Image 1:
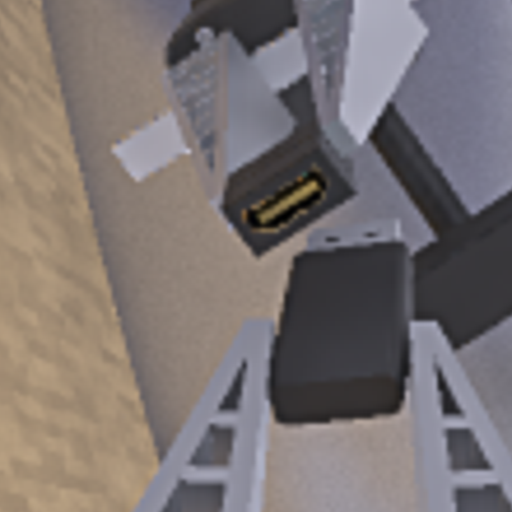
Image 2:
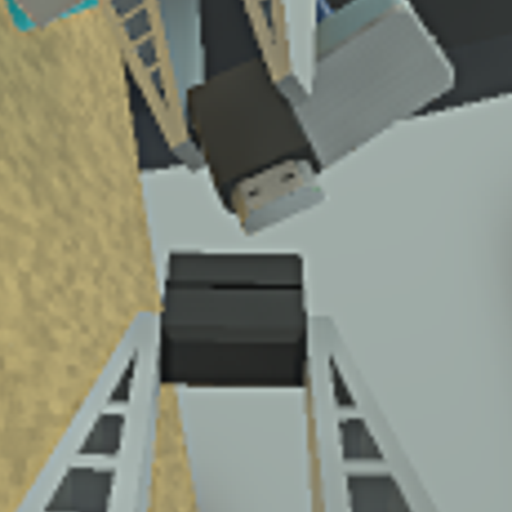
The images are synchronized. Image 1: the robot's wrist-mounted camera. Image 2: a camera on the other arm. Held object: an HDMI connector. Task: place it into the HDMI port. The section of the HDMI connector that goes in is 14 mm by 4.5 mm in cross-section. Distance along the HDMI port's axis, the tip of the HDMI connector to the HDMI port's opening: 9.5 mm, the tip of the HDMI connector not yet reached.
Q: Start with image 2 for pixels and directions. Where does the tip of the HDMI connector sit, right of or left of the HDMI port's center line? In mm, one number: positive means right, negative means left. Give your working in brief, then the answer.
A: Tip at (282, 209), HDMI port at (234, 281)
Gap along the axis ≈ 9.5 mm
Pushed straight in, it lands at (283, 235)
Its miss has a component of 49.9 px right
Scale that way ≈ 6.61 px/mm
Offset = 49.9 / 6.61 = 7.5 mm
=> 7.5

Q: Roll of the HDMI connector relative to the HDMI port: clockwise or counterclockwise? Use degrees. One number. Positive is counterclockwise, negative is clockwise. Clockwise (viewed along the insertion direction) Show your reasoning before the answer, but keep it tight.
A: Across its tip, its midline runs from (241, 227) to (322, 190)
Matched to the HDMI port, that would run from (238, 212) to (325, 205)
So it's rolled about 24° clockwise
=> -24

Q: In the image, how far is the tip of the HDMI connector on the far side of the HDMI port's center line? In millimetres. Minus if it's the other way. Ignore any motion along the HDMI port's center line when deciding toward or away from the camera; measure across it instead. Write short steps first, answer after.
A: Image 2: tip at (282, 209), HDMI port at (234, 281)
Image 1: tip at (356, 235), HDMI port at (288, 203)
Let g be the gap along the axis, d the offset away from image 2's camera, and s the offset to the right in image 2
s ≈ 7.6 mm
In image 2 it looks 11.9 mm out along the axis: 0.49 g - 0.87 d + 0.03 s = 11.9
In image 1 it looks 10.8 mm across the axis (right is positive): -0.59 d + 0.81 s = 10.8
Solving: g = 9.8 mm, d = -7.9 mm
=> -7.9

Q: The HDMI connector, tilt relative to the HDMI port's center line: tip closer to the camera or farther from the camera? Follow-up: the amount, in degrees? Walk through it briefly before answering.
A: Tip at (282, 209)
30 mm back along its center line: (244, 121)
If it were straight, that would be at (277, 137)
The difference has a component of 19.0 px closer to the camera
At about 5.04 px/mm, that's 19.0 / 5.04 = 3.8 mm
Its back end leans asin(3.8 / 30) = 7° that way, so its tip points farther from the camera
=> farther, 7°

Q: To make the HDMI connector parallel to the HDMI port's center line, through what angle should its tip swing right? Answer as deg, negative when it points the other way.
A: -11

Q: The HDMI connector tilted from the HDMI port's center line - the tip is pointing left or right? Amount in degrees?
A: right, 11°

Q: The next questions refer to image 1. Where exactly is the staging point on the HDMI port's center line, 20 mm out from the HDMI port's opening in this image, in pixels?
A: (286, 240)

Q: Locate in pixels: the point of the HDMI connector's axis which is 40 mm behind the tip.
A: (337, 383)

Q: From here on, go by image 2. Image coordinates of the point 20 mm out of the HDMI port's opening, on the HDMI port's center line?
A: (235, 224)

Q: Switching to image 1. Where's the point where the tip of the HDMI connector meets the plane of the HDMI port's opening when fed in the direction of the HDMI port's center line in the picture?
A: (354, 218)
